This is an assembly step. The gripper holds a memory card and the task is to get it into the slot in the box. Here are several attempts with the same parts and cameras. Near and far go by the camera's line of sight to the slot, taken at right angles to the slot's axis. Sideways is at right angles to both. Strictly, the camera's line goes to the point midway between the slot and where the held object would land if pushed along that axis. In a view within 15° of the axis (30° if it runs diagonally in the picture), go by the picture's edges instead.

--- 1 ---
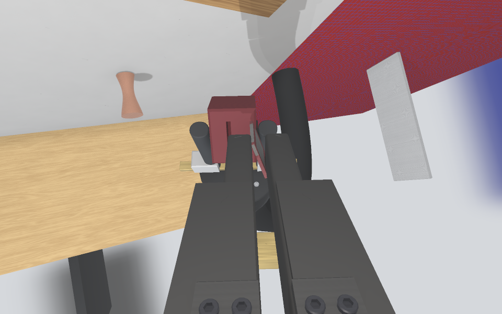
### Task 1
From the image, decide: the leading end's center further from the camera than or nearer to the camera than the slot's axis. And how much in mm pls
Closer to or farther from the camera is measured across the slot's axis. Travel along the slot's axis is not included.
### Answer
Nearer, 2.4 mm

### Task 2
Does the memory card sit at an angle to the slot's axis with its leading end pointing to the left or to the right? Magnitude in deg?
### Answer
Left, 1 degree

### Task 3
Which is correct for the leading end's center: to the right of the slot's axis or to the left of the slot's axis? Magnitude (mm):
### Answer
Right, 18.6 mm

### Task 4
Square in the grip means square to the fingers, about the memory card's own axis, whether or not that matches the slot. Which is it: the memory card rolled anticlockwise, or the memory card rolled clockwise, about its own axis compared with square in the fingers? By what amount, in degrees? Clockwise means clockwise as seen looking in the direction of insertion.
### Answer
Anticlockwise, 19 degrees

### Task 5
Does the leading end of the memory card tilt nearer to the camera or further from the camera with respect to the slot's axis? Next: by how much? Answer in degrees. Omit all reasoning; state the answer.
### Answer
Nearer, 2 degrees

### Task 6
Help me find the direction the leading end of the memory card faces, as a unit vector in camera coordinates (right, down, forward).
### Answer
[-0.02, -0.51, 0.86]

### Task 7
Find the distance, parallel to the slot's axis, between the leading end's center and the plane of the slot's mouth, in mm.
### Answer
0.6 mm

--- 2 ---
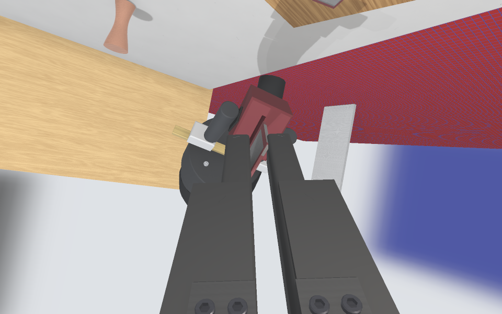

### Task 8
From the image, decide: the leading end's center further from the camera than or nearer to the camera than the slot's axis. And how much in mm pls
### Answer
Nearer, 0.1 mm

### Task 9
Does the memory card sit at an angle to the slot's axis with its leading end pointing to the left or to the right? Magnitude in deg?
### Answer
0 degrees

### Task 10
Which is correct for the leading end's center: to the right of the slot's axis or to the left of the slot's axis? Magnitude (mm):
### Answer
Left, 0.1 mm

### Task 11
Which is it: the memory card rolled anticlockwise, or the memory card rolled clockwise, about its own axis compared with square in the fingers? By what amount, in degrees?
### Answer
Clockwise, 27 degrees

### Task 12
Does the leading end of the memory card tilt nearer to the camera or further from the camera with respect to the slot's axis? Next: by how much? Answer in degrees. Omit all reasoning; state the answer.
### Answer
0 degrees

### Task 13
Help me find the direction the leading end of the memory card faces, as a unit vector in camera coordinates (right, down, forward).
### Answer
[-0.02, -0.51, 0.86]

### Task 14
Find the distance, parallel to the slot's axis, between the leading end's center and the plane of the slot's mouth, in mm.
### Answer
8.5 mm

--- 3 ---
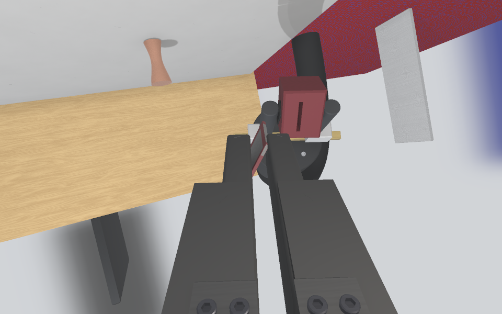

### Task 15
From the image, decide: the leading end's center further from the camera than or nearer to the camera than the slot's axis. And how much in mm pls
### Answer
Nearer, 9.3 mm

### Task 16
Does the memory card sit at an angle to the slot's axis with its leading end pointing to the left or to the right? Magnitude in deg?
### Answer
Left, 2 degrees

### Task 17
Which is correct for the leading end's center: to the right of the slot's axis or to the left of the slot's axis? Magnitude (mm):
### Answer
Left, 32.4 mm

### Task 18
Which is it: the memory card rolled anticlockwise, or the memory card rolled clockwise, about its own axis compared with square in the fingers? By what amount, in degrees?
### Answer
Clockwise, 24 degrees

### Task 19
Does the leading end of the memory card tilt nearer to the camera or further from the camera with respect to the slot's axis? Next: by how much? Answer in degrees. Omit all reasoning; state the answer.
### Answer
Further, 5 degrees

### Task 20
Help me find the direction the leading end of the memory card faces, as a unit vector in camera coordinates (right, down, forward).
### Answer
[-0.02, -0.51, 0.86]

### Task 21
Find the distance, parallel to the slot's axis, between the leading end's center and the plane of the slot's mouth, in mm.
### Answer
28.5 mm

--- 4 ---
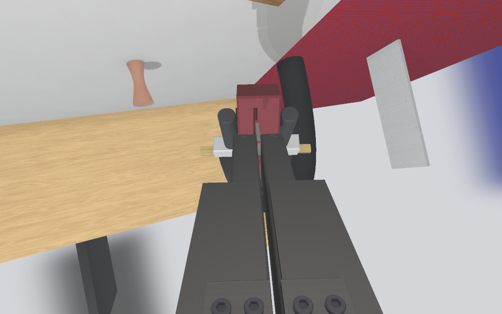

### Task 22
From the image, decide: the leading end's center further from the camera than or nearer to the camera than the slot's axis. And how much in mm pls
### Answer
0.0 mm

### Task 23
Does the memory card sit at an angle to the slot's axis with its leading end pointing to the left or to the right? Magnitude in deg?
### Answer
0 degrees

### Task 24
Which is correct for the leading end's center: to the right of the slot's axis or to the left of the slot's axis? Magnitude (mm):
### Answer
0.0 mm

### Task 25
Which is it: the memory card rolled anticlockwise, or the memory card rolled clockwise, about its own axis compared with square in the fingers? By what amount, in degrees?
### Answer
0 degrees

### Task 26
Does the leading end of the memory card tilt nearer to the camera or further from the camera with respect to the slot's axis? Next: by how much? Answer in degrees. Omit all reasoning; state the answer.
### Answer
0 degrees

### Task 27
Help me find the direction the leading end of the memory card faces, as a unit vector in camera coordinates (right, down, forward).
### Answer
[-0.02, -0.51, 0.86]

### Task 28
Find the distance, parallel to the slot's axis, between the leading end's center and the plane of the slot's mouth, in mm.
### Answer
20.2 mm

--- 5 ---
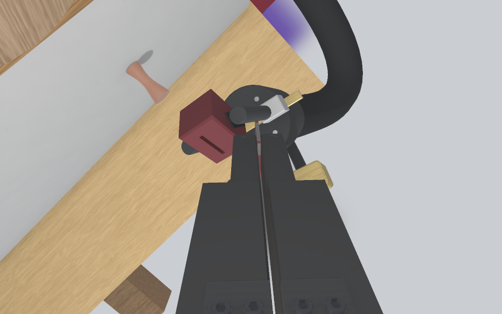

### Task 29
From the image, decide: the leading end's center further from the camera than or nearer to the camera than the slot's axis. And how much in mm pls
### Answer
Nearer, 14.2 mm

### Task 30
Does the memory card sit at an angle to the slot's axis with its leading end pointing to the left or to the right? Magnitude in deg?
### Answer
Right, 5 degrees

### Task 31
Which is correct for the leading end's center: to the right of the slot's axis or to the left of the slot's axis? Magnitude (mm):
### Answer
Right, 30.8 mm

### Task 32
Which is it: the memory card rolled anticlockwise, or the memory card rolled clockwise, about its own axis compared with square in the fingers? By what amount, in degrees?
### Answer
0 degrees

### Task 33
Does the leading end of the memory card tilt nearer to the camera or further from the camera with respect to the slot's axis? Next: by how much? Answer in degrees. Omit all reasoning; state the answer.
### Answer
Further, 20 degrees

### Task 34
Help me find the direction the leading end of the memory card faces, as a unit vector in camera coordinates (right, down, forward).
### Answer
[-0.02, -0.51, 0.86]

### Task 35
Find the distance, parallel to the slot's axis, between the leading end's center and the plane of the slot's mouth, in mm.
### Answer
9.5 mm

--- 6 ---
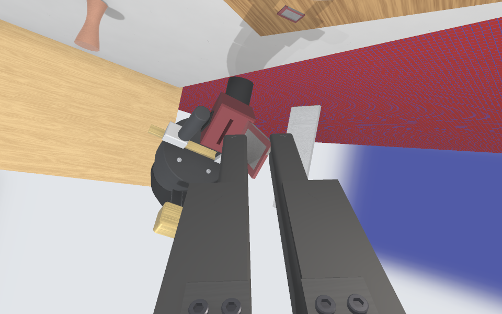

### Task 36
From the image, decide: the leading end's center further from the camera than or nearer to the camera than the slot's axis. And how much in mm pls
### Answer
Nearer, 16.0 mm

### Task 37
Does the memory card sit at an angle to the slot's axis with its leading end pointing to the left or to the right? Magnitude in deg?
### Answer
Left, 18 degrees

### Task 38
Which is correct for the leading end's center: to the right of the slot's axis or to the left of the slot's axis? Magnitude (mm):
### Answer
Right, 11.0 mm

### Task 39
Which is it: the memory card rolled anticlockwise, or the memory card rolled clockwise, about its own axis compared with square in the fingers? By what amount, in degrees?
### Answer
Clockwise, 31 degrees

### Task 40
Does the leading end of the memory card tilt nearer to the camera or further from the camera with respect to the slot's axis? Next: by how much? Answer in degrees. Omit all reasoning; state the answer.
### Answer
Nearer, 4 degrees

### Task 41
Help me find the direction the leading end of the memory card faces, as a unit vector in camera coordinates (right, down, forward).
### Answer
[-0.43, -0.50, 0.75]

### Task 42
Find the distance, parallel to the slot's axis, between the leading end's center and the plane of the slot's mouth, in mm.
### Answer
41.9 mm

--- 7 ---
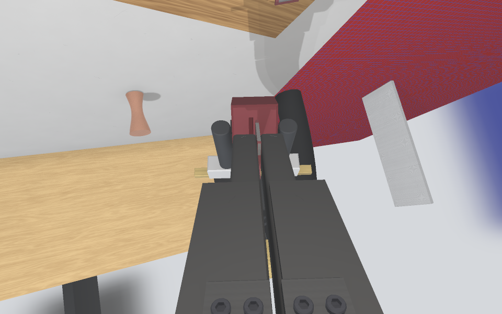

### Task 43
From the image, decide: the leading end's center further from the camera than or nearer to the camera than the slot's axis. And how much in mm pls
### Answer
Nearer, 0.1 mm

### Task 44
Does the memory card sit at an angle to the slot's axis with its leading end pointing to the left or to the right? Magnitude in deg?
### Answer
Right, 1 degree

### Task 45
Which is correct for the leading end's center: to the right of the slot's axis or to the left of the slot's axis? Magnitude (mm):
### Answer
Right, 3.5 mm

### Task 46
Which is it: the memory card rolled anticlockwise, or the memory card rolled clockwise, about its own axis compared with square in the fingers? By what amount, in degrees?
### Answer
Clockwise, 1 degree

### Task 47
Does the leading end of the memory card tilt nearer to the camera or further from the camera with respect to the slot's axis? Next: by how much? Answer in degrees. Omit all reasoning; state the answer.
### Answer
Nearer, 8 degrees

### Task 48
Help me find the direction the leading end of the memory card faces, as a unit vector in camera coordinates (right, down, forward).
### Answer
[-0.02, -0.51, 0.86]

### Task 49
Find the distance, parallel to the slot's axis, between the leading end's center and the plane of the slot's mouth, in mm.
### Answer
4.2 mm

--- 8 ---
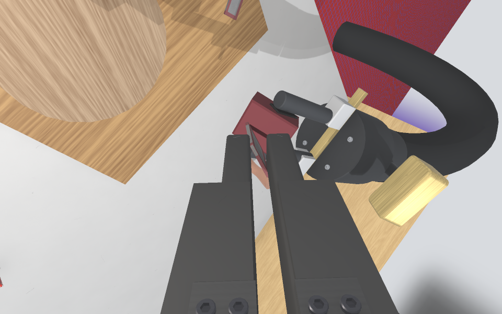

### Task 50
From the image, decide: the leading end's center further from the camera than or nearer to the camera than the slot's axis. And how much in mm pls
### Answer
Nearer, 4.9 mm

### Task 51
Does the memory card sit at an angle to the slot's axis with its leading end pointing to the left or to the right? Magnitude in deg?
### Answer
Left, 16 degrees

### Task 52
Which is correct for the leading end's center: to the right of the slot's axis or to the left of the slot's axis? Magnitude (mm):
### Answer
Left, 5.0 mm

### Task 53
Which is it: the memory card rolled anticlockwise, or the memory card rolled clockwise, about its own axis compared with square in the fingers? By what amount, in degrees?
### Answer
Anticlockwise, 24 degrees

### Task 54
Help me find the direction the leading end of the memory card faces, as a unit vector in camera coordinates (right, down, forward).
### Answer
[-0.09, -0.49, 0.86]

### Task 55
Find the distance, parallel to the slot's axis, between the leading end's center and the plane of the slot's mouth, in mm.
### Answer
23.4 mm
